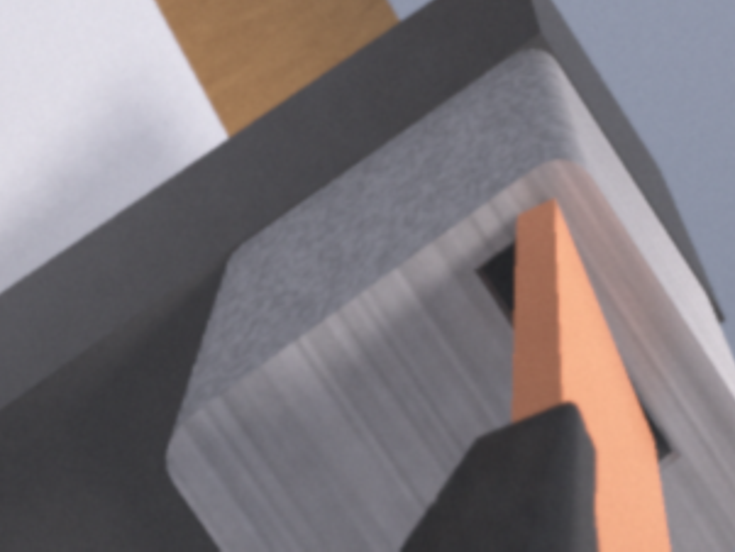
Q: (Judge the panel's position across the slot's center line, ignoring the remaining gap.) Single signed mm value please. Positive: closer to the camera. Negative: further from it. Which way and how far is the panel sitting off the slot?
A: 5

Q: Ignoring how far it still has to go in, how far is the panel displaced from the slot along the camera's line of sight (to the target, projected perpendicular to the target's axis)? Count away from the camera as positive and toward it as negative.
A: -5 mm

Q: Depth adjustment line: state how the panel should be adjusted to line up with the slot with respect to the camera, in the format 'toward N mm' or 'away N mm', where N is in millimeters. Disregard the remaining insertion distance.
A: away 5 mm

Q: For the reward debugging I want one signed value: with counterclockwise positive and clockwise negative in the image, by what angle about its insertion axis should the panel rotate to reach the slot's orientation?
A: 10°

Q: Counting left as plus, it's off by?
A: -2 mm

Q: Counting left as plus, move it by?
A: 2 mm

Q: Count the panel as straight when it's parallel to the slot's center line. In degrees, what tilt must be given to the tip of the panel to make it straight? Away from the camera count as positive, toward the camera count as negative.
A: -2°

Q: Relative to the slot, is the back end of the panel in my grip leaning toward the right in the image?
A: No

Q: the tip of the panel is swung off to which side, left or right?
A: right
